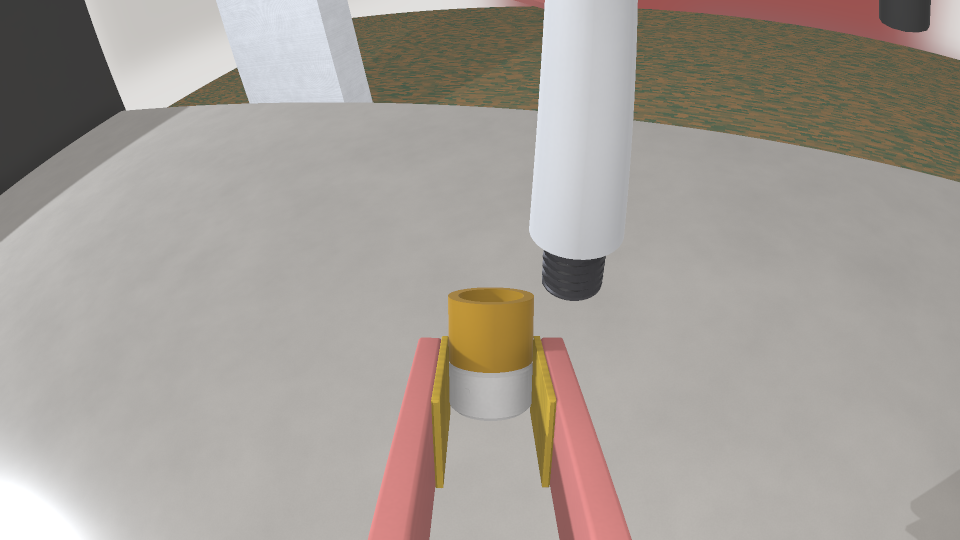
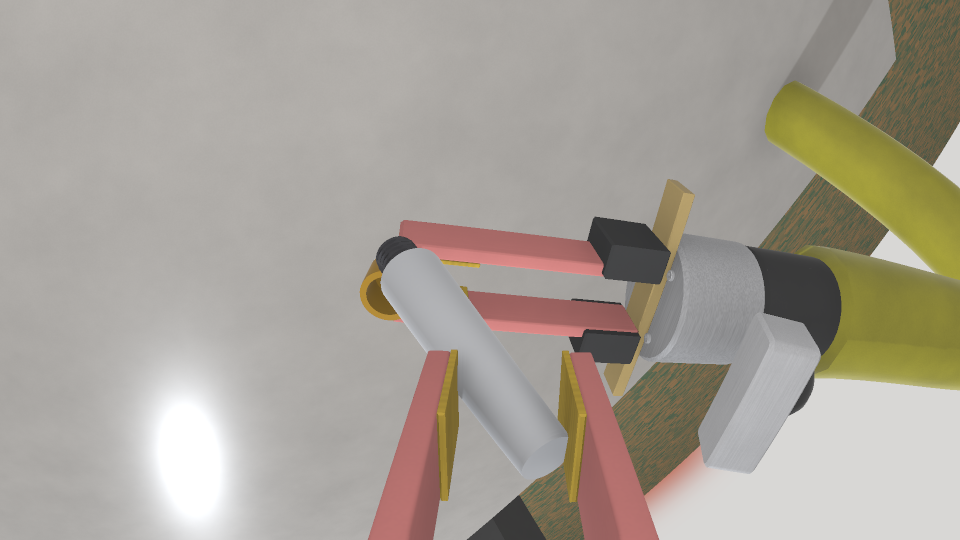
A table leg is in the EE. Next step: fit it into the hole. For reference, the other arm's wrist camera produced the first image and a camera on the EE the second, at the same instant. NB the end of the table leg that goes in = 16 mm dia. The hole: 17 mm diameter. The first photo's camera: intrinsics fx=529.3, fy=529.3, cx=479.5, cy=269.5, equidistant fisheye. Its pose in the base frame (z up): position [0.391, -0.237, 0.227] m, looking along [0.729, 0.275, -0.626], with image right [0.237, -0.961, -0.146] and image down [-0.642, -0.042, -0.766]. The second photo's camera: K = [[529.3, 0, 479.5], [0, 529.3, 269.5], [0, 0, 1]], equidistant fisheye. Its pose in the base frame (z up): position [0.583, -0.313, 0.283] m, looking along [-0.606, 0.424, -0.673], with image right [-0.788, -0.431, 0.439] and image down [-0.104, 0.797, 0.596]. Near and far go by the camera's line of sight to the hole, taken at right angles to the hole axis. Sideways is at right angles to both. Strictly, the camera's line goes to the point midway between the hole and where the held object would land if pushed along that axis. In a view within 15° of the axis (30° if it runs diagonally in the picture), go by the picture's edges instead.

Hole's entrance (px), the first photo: (491, 295)
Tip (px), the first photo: (571, 281)
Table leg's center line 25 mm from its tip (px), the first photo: (579, 198)
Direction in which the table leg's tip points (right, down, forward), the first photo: [0.04, 0.77, 0.64]
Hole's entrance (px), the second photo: (387, 296)
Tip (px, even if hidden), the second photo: (395, 254)
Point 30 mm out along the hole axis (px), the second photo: (370, 339)
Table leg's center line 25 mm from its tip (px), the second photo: (421, 290)
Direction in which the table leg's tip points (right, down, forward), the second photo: [-0.47, -0.50, 0.72]
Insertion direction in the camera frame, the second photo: [0.04, -0.45, 0.89]
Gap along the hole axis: 3.9 mm
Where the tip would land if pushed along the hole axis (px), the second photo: (397, 249)
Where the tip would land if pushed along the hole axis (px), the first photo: (571, 296)

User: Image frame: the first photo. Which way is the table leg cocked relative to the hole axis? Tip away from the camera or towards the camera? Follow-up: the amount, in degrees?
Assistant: 31 deg away

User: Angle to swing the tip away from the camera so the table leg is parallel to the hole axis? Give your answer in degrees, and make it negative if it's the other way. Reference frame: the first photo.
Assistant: -31
